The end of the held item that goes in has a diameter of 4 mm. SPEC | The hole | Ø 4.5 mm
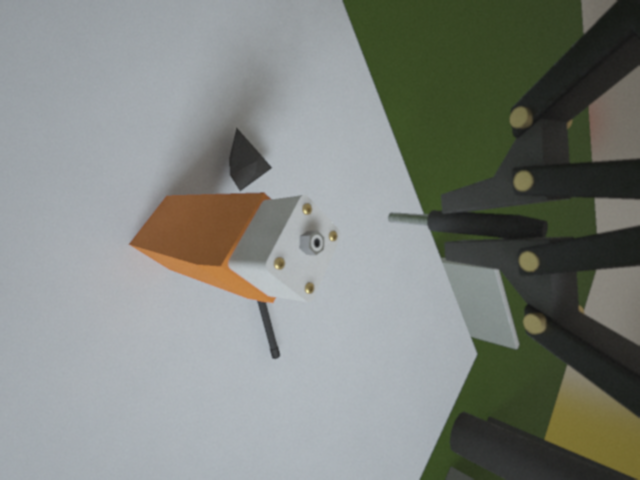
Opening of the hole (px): x=317, y=242
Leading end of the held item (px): x=389, y=217
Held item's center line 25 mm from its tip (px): x=451, y=222
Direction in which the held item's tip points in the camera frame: [-0.68, -0.12, 0.73]
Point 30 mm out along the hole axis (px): x=375, y=242
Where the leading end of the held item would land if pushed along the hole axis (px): x=325, y=221
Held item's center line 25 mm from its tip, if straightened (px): x=454, y=213
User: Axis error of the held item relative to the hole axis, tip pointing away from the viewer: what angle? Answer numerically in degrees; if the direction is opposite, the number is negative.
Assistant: 5
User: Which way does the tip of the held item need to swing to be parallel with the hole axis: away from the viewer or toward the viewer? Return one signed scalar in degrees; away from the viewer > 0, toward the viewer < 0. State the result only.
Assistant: -5
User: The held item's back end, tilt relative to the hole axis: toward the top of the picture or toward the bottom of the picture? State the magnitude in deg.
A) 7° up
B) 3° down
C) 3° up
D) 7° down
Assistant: D
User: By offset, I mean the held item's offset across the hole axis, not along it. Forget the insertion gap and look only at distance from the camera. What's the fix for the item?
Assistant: Move it toward the camera.
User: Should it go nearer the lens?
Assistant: Yes
